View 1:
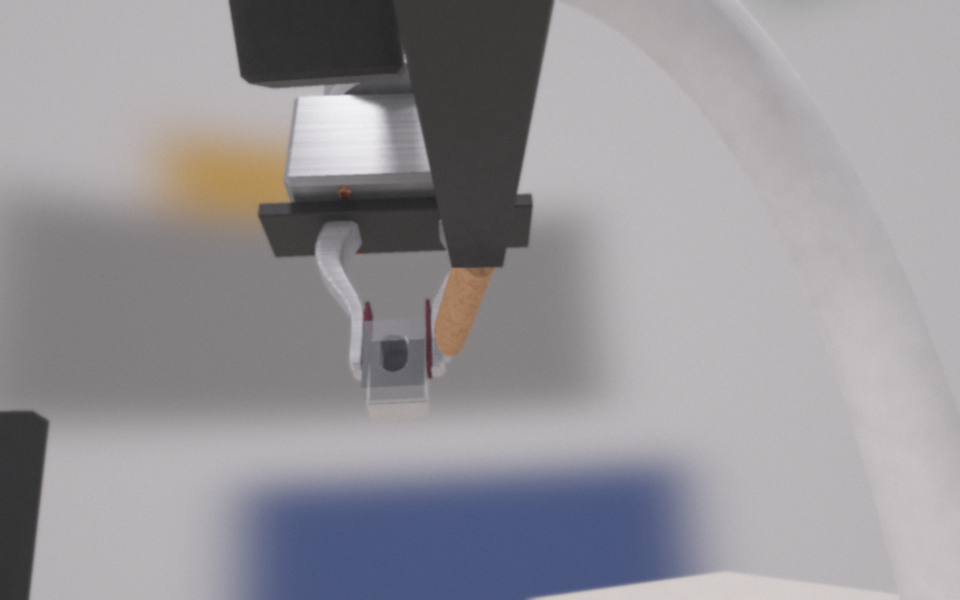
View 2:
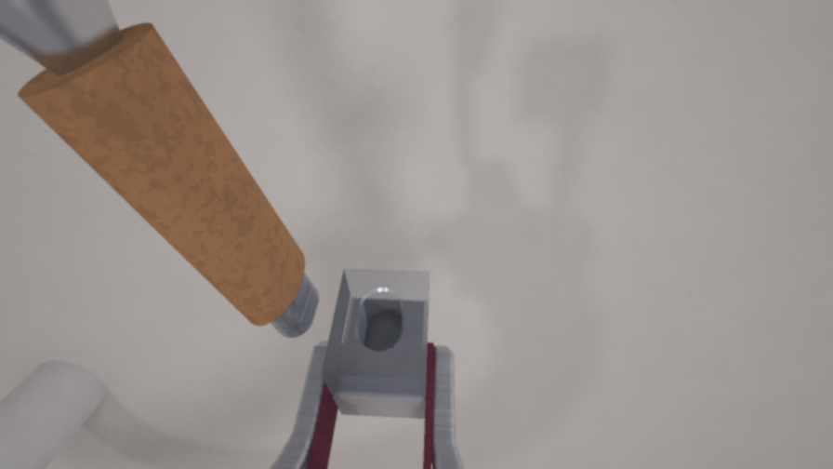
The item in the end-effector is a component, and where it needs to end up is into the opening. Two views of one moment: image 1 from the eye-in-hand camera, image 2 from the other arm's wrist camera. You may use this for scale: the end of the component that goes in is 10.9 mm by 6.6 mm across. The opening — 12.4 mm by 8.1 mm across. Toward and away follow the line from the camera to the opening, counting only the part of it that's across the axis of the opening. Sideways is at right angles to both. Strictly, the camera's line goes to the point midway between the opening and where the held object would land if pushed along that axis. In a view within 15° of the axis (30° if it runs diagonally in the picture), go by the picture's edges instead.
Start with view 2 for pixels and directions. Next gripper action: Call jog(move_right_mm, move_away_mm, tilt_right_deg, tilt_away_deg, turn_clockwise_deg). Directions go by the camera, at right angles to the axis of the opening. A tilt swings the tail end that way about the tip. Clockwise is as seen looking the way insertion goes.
jog(13.6, -6.1, 10, -6, -2)

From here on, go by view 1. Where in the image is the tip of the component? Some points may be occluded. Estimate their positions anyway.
(444, 346)

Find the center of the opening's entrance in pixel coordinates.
(393, 352)

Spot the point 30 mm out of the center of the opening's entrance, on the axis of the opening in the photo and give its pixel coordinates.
(381, 294)

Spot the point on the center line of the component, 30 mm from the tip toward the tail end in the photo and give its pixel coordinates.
(464, 290)

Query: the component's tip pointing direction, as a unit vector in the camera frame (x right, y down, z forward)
[-0.21, 0.53, 0.82]

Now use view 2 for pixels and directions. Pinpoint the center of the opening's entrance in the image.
(380, 317)

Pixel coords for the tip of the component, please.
(300, 312)

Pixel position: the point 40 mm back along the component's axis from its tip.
(148, 124)

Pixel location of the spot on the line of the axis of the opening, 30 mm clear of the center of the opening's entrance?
(362, 203)

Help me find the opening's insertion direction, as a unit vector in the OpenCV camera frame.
[0.00, 0.65, 0.76]

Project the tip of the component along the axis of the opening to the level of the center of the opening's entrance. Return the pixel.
(301, 315)

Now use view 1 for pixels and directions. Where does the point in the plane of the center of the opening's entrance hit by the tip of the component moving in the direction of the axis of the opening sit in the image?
(445, 348)
